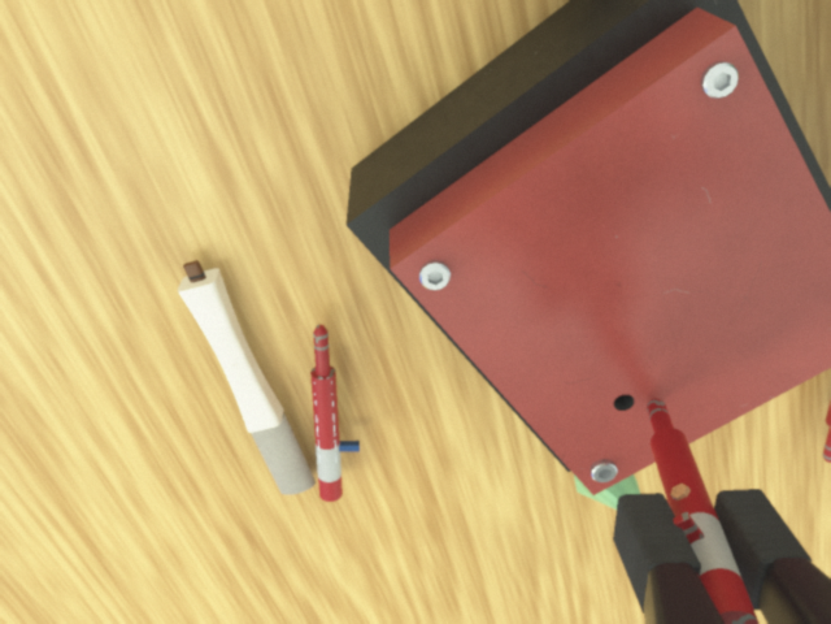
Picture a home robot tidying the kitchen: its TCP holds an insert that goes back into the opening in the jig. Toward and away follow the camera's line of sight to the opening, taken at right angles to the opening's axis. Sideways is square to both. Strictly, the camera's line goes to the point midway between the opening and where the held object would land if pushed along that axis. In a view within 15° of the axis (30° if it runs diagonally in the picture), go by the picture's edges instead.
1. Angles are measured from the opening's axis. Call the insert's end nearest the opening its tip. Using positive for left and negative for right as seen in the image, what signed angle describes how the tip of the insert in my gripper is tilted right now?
-4.3°
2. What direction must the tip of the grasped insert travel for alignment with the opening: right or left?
left
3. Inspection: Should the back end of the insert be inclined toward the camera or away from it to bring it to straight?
The back end should be inclined 9.3° away from the camera.
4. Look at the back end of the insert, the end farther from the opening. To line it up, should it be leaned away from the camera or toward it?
Away
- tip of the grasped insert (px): x=654, y=402
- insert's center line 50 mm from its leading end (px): x=723, y=599
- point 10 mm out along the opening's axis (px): x=639, y=436
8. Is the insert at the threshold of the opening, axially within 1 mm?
yes
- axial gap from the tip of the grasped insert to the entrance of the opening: 0.8 mm
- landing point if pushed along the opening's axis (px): x=653, y=400
